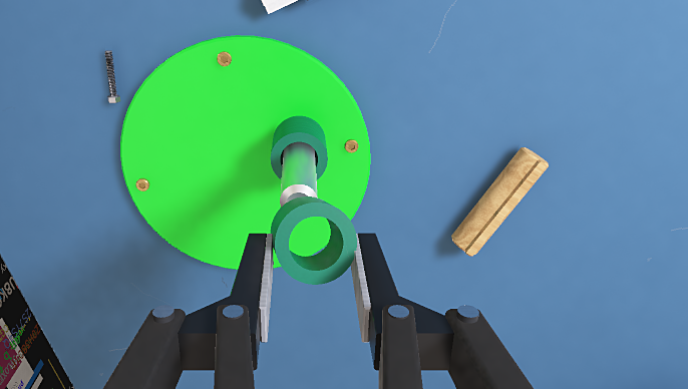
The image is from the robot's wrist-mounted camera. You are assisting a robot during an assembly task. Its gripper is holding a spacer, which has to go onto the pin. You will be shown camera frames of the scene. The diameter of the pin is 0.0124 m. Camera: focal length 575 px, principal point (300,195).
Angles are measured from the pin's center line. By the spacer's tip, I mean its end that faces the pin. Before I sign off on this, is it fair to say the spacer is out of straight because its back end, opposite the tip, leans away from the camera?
No

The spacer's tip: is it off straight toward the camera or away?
Away, by 21°.

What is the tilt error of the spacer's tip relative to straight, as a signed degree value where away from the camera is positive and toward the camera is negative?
+21°

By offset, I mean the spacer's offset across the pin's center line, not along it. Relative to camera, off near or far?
Far

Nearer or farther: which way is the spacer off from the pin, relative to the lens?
Farther

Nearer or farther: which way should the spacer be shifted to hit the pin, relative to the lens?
Nearer

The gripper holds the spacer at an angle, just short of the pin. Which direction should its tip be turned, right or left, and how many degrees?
Right, 6 degrees

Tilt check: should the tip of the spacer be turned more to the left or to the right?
right

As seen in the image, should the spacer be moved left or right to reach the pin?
Left
